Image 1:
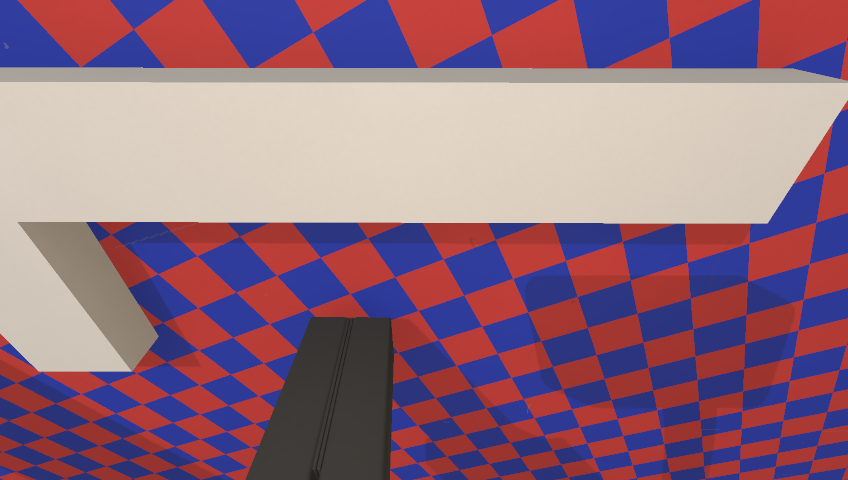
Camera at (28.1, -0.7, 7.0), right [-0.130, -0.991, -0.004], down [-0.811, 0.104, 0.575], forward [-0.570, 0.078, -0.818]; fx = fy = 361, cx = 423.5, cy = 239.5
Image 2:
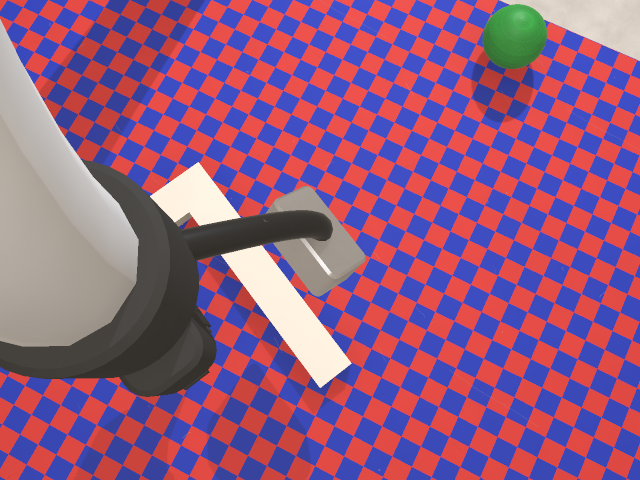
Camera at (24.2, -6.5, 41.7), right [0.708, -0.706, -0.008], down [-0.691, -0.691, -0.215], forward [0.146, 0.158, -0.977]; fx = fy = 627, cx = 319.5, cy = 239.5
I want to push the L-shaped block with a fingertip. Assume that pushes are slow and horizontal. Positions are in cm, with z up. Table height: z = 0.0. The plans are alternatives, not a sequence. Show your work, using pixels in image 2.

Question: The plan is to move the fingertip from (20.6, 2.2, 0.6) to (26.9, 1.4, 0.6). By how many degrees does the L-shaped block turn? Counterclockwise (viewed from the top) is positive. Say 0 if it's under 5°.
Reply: Center of mass: (234, 260)
Path: (191, 321) to (269, 262)
Looking along the push, its line passes 1.6 cm right of the center of mass.
Pushing on the right turns it counterclockwise.
Answer: 16

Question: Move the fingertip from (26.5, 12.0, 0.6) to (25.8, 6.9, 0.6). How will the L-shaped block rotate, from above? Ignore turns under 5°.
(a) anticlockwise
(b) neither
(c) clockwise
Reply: Center of mass: (234, 260)
Path: (159, 160) to (201, 217)
The line of the push goes through the center of mass.
That leaves almost no lever to turn it.
Answer: b

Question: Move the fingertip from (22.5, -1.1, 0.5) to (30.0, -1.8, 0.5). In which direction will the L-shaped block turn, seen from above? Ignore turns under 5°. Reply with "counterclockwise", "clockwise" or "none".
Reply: Center of mass: (234, 260)
Path: (248, 337) to (337, 264)
Looking along the push, its line passes 4.6 cm right of the center of mass.
Pushing on the right turns it counterclockwise.
Answer: counterclockwise

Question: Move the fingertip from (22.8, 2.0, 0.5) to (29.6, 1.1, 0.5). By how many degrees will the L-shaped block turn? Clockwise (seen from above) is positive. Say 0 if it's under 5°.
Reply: Center of mass: (234, 260)
Path: (219, 301) to (302, 239)
Looking along the push, its line passes 1.6 cm right of the center of mass.
Pushing on the right turns it counterclockwise.
Answer: -27
